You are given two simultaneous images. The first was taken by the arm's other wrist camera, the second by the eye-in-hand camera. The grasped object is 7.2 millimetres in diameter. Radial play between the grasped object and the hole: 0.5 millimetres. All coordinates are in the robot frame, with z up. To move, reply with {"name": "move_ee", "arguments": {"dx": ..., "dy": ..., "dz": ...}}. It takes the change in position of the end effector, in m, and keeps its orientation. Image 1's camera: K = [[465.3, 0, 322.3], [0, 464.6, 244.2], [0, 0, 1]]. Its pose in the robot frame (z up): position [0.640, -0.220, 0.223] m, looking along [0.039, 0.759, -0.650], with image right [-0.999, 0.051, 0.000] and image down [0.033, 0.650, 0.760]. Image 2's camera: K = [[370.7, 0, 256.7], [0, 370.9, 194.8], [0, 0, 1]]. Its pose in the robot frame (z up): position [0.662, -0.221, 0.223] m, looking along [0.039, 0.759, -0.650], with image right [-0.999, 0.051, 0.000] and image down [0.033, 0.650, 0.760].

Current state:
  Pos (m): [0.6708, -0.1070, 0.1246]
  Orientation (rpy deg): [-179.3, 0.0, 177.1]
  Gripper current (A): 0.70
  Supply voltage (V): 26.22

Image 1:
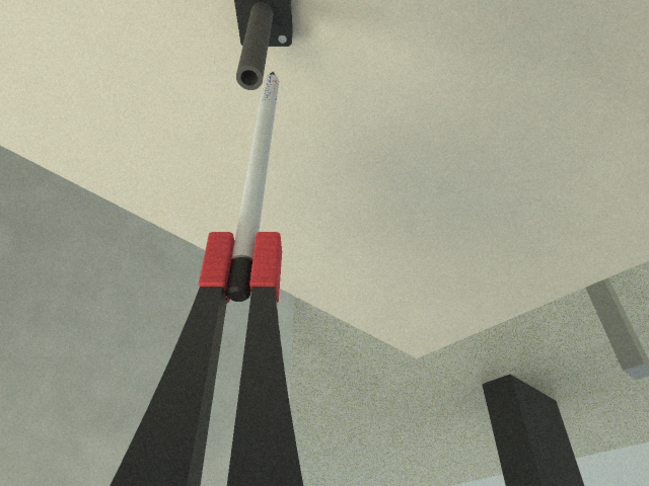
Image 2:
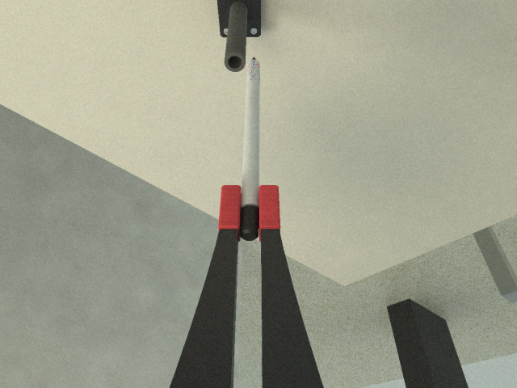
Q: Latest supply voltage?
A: 26.22 V
